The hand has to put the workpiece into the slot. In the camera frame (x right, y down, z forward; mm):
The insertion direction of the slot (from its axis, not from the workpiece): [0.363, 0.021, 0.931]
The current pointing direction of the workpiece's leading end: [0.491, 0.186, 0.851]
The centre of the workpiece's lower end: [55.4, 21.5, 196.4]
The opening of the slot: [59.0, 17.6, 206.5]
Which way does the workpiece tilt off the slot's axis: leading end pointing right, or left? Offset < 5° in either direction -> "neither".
right

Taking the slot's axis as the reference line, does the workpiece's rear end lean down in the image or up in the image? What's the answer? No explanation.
up

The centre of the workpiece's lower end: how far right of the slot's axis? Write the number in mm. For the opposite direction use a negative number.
0.3

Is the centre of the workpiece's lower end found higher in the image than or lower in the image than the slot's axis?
lower
